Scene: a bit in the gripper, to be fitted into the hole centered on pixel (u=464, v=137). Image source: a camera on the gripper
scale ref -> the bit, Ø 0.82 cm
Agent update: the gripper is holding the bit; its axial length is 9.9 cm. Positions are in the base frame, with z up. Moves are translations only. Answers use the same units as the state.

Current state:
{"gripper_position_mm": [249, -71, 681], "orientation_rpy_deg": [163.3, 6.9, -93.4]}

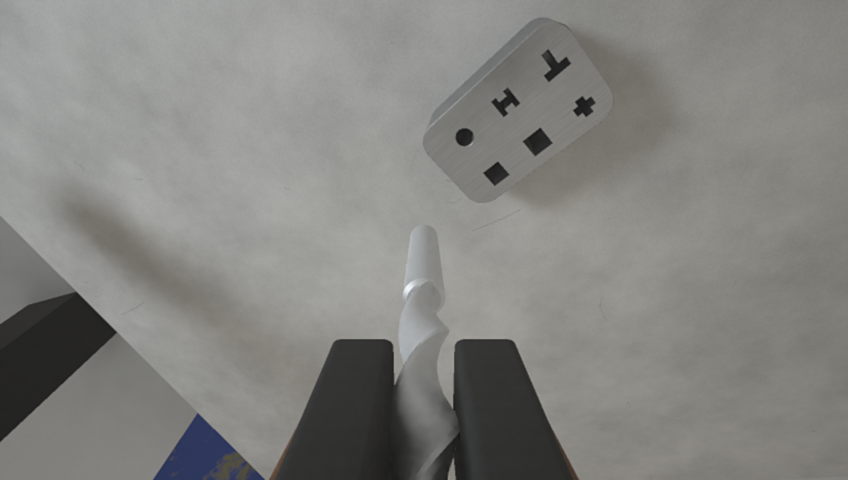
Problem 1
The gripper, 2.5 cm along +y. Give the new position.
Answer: [249, -46, 681]

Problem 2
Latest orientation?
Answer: [163.3, 6.9, -93.4]
